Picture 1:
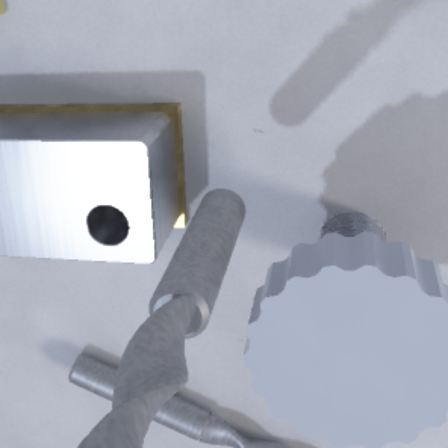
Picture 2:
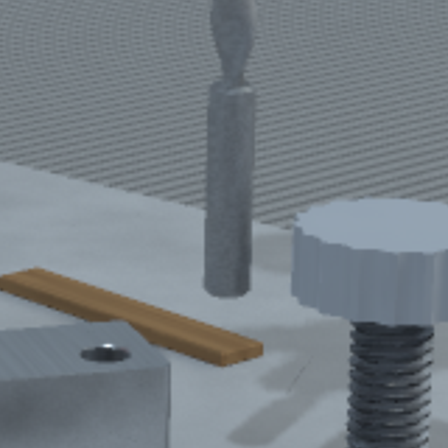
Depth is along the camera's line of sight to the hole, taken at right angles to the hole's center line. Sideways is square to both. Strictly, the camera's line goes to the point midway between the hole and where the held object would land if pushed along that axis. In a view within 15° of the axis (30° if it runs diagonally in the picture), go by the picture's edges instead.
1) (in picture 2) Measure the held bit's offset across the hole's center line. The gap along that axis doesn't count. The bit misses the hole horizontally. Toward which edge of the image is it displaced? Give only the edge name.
right
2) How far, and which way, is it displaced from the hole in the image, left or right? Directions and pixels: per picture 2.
28.3 mm right
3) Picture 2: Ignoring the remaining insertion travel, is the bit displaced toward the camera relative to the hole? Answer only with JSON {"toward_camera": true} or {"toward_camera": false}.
{"toward_camera": false}
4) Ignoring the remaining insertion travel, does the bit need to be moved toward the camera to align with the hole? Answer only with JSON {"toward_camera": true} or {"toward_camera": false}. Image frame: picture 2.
{"toward_camera": true}
